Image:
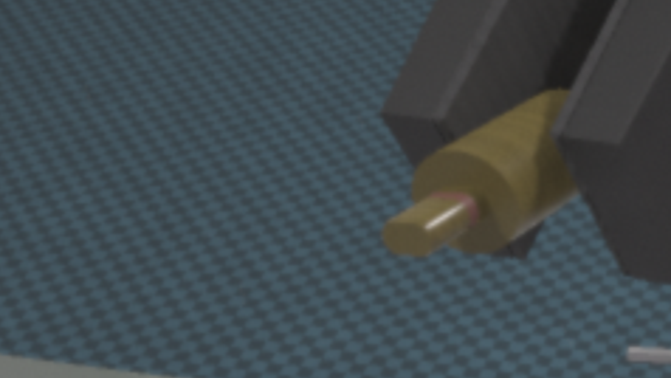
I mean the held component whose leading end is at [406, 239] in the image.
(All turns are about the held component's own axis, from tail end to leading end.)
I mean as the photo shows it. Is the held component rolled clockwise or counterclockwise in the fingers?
counterclockwise

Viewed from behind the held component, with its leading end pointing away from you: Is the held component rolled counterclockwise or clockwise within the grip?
clockwise

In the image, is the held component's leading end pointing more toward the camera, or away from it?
toward
